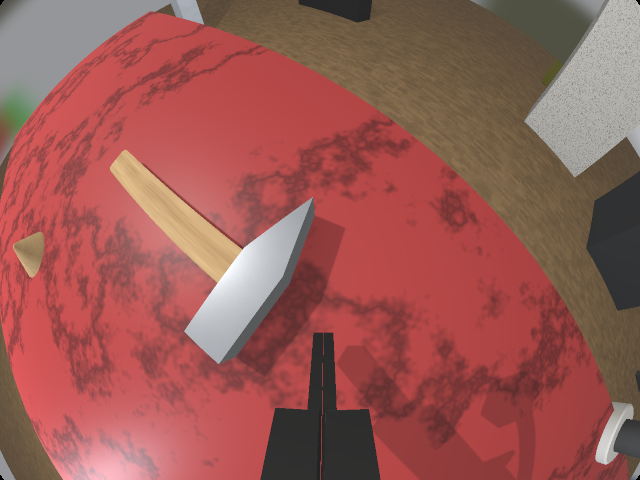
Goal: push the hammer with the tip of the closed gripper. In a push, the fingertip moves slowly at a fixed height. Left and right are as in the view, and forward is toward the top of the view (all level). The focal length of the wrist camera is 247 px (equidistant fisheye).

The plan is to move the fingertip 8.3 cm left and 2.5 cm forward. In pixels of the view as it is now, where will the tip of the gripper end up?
(187, 294)

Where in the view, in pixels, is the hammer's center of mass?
(239, 280)

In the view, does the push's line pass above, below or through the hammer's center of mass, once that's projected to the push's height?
Below it

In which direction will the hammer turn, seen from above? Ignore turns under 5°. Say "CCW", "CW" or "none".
CW
